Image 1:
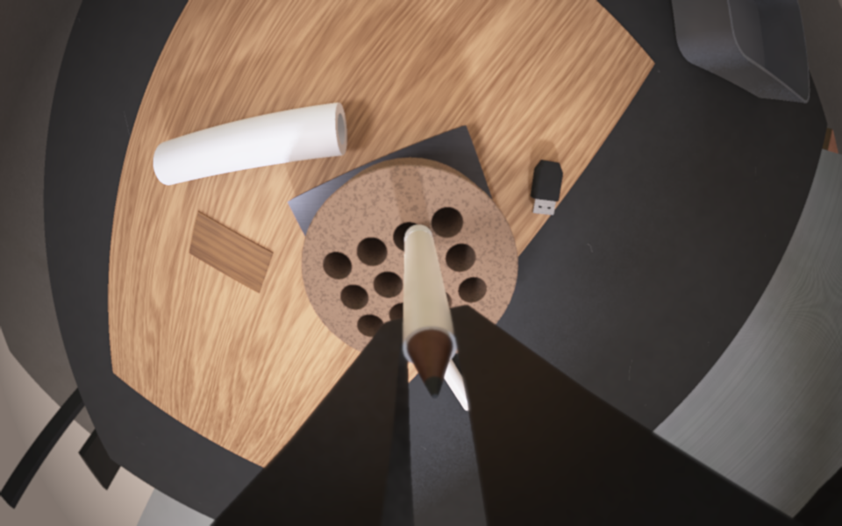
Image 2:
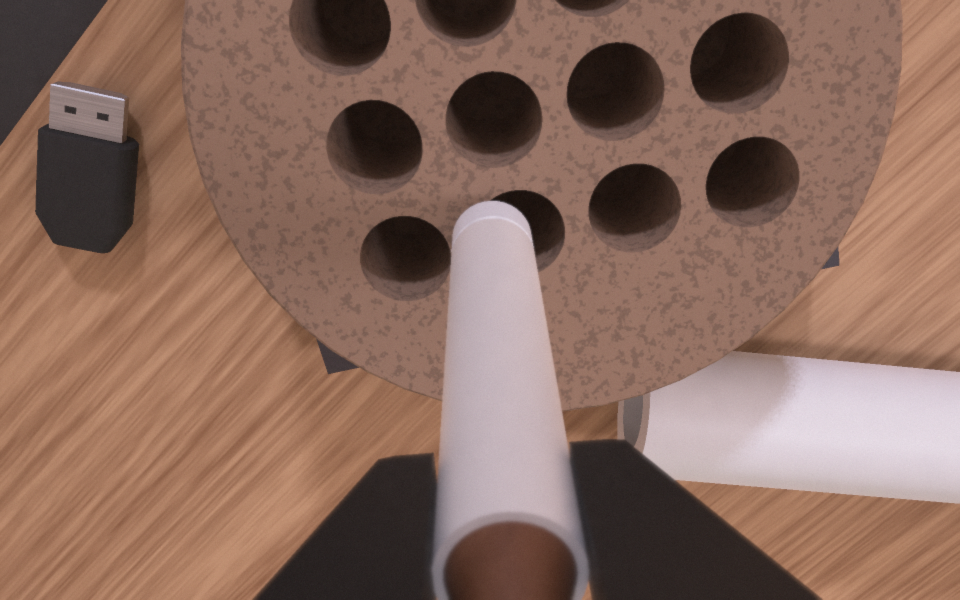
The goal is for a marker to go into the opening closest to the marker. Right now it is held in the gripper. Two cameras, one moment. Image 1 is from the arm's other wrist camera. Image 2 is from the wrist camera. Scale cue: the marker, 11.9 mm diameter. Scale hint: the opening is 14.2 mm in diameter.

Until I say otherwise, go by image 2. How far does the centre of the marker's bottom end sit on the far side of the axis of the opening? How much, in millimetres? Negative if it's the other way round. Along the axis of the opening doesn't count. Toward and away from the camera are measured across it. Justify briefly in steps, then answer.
Image 2: leading end at (491, 236), opening at (519, 234)
Image 1: leading end at (418, 237), opening at (408, 237)
Let g be the gap along the axis, d the offset away from image 2's camera, and s the offset to the right in image 2
s ≈ -4.2 mm
In image 2 it looks -0.4 mm out along the axis: 0.34 g + 0.94 d + 0.04 s = -0.4
In image 1 it looks -0.1 mm out along the axis: 0.32 g - 0.9 d + 0.3 s = -0.1
Solving: g = 1.5 mm, d = -0.8 mm
So: -0.8
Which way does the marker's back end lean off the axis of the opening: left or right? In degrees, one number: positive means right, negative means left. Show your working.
Leading end at (491, 236)
50 mm back along its center line: (500, 402)
If it were straight, that would be at (506, 401)
The difference has a component of 5.6 px left
At about 9.84 px/mm, that's 5.6 / 9.84 = 0.6 mm
Its back end leans asin(0.6 / 50) = 1° that way, so its leading end points right
So: -1
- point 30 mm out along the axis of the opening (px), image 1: (408, 264)
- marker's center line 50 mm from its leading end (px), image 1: (424, 292)
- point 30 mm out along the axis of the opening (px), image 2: (533, 315)
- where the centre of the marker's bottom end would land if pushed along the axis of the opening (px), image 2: (491, 233)
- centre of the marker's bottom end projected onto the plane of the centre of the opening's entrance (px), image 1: (418, 236)
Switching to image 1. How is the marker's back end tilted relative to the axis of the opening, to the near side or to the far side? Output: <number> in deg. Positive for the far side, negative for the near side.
0
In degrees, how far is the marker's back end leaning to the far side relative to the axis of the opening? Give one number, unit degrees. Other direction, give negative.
0
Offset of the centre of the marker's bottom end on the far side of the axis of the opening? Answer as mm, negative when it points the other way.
-0.4
